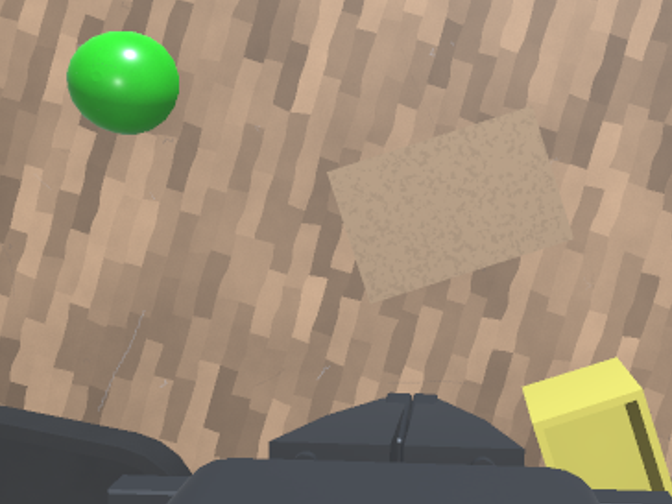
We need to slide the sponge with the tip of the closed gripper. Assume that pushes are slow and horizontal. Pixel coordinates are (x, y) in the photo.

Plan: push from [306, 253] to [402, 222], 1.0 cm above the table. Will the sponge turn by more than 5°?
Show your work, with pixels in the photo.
In the photo, it goes mostly right.
The center of mass is at [450, 203].
The push's line passes through the center of mass.
Pushing right, through the center of mass, slides it with almost no turn.
Answer: No
